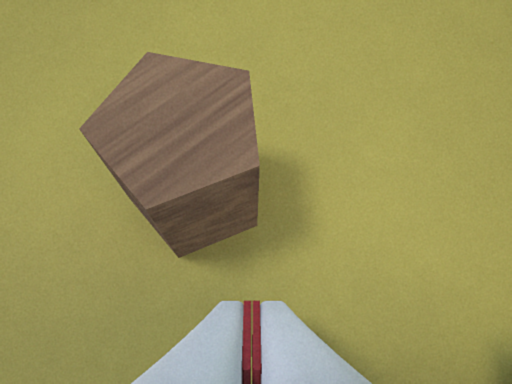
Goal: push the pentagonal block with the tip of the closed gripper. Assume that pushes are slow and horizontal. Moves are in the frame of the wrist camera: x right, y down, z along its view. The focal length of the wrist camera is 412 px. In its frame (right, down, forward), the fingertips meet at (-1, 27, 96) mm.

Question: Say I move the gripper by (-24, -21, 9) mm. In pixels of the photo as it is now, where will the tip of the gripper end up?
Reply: (156, 217)

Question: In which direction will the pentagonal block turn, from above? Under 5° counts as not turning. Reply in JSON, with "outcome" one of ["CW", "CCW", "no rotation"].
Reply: {"outcome": "CW"}

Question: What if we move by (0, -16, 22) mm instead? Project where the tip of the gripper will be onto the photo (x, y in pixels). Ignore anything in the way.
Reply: (252, 231)
